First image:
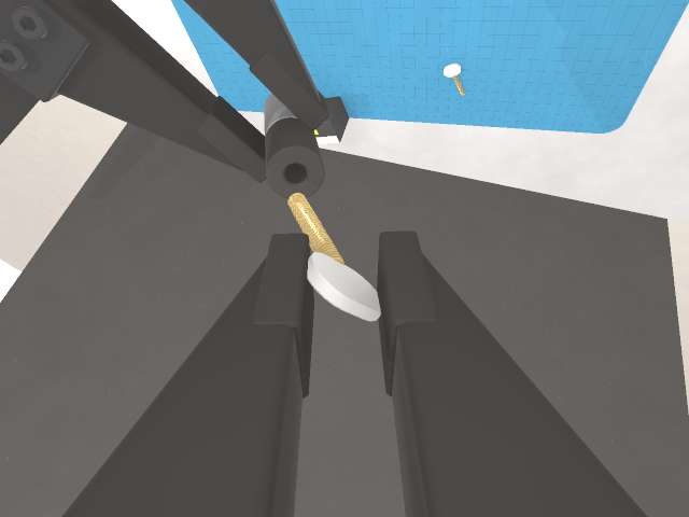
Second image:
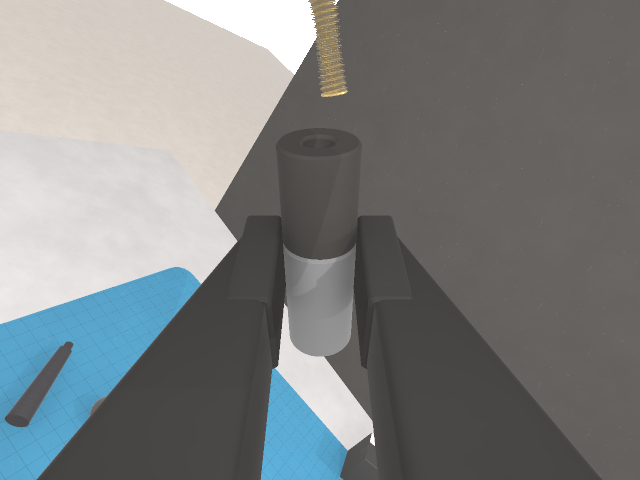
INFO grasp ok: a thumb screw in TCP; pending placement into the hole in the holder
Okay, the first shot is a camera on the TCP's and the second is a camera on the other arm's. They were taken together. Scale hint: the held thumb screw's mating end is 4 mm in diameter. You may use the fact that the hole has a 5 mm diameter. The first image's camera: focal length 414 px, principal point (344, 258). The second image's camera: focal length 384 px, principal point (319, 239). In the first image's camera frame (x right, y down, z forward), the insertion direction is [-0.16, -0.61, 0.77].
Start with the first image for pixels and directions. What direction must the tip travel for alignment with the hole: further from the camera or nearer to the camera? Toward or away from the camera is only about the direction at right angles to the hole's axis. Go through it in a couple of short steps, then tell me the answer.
The first image: tip at (296, 200), hole at (295, 174)
The second image: tip at (334, 94), hole at (318, 141)
Let g be the gap along the axis, d the offset away from the first image's camera, and s the offset to the right in the first image
s ≈ -0.7 mm
In the first image it looks 5.3 mm out along the axis: 0.45 g + 0.89 d + 0.01 s = 5.3
In the second image it looks 6.5 mm out along the axis: 0.94 g + 0.26 d + 0.22 s = 6.5
Solving: g = 6.3 mm, d = 2.8 mm
Final answer: Nearer
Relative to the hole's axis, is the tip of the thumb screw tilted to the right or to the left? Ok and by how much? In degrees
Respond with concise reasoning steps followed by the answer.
Tip at (296, 200)
30 mm back along its center line: (348, 292)
If it were straight, that would be at (310, 298)
The difference has a component of 38.5 px to the right
At about 6.37 px/mm, that's 38.5 / 6.37 = 6.0 mm
Its rear end leans asin(6.0 / 30) = 12° that way, so its tip points to the left
Final answer: Left, 12°
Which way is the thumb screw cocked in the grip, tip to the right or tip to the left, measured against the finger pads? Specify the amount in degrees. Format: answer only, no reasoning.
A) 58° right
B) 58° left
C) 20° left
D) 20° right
C
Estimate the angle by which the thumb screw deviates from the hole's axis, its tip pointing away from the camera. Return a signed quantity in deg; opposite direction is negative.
-1
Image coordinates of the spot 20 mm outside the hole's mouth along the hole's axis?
(303, 225)
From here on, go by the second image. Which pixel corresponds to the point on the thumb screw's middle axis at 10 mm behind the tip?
(324, 15)
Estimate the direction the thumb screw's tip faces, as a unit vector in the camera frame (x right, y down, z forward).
[0.15, 0.89, 0.44]
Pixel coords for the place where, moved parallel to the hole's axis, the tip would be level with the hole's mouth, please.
(333, 137)
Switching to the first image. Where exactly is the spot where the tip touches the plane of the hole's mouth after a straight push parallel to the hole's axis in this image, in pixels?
(294, 186)
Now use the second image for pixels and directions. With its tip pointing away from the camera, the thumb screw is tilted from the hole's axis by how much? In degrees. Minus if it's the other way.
-8
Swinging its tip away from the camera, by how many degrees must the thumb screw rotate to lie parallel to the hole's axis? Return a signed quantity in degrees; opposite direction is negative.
+8
